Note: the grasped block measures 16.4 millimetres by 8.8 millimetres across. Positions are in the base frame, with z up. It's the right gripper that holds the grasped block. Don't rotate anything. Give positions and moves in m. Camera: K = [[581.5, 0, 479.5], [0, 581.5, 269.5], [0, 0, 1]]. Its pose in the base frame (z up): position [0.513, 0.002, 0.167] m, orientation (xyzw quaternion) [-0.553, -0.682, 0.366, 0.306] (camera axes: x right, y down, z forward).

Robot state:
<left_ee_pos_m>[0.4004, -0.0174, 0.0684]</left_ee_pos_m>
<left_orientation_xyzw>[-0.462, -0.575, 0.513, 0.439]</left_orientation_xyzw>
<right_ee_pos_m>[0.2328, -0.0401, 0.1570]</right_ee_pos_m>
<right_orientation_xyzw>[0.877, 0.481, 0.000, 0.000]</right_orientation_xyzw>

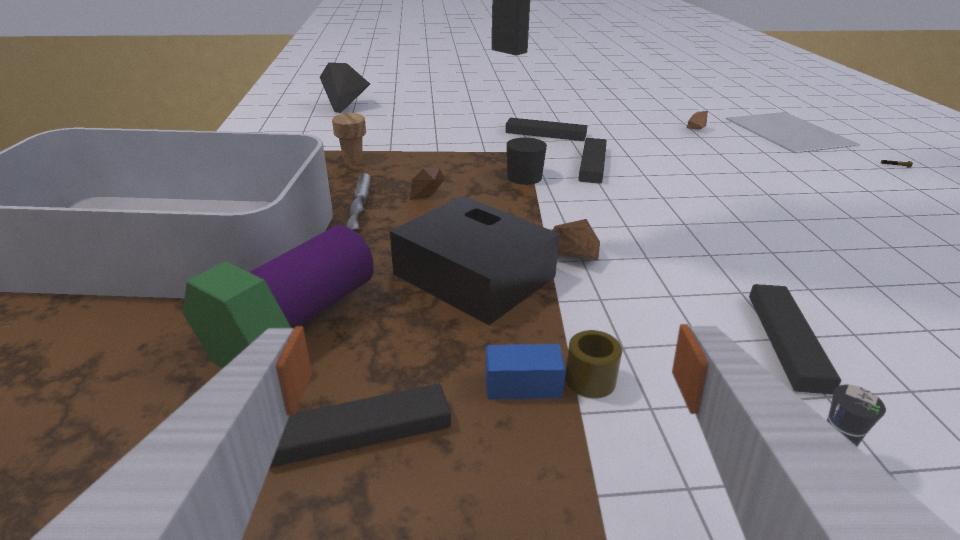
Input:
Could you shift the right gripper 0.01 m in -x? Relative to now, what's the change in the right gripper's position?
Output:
[-0.0100, 0.0000, 0.0000]
